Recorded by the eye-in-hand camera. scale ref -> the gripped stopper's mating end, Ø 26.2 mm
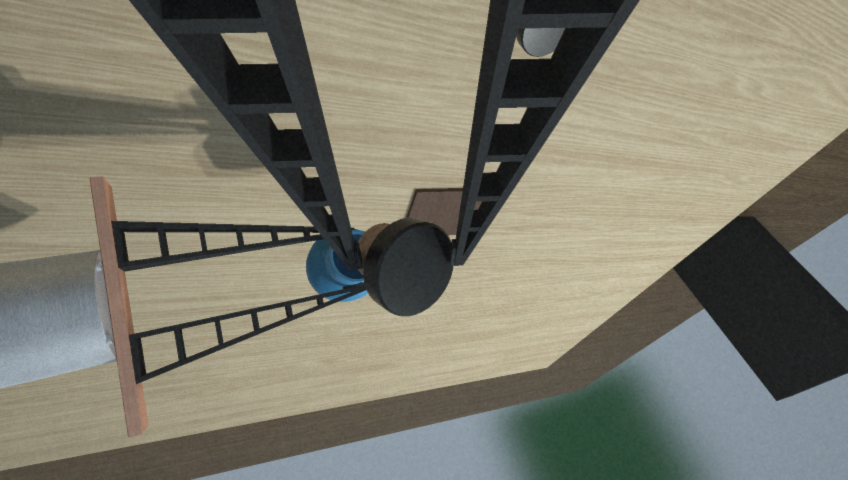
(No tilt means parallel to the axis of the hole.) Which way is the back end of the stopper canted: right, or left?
It's canted right.
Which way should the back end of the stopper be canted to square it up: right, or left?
It should be canted left.
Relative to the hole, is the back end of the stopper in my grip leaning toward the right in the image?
Yes
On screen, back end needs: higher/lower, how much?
Higher, 23°
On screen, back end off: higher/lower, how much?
Lower, 23°
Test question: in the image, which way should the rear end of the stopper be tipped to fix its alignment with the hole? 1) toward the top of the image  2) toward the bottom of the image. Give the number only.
1
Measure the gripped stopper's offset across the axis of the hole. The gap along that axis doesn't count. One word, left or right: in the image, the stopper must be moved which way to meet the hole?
right
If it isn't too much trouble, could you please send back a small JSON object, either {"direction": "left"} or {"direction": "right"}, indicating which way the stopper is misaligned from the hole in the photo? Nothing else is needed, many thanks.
{"direction": "left"}
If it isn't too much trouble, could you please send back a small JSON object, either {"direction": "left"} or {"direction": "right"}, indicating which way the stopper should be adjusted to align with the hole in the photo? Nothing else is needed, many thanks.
{"direction": "right"}
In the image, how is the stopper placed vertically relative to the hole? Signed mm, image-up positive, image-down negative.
-7.9 mm
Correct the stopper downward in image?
No
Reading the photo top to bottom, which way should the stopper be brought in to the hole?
Toward the top
